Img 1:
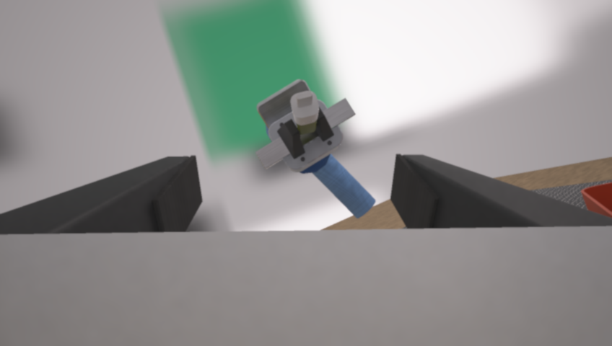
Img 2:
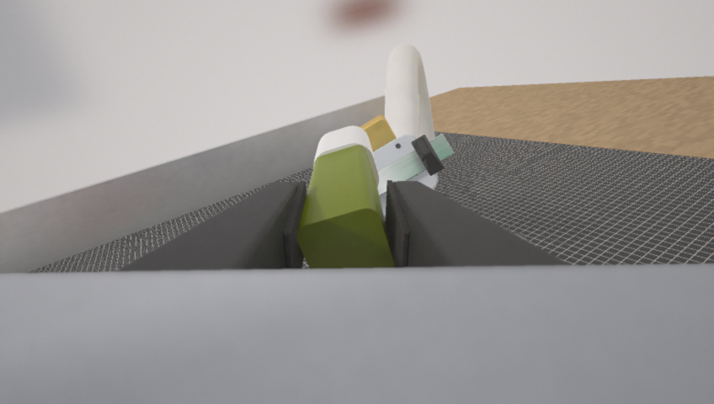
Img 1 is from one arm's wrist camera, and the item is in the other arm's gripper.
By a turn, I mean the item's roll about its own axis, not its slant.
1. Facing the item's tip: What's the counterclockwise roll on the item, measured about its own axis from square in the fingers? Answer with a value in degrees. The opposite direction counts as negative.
-17
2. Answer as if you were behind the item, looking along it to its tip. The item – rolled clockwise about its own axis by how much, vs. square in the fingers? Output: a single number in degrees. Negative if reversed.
-17
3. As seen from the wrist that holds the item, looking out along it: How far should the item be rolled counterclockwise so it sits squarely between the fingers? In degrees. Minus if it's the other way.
-17
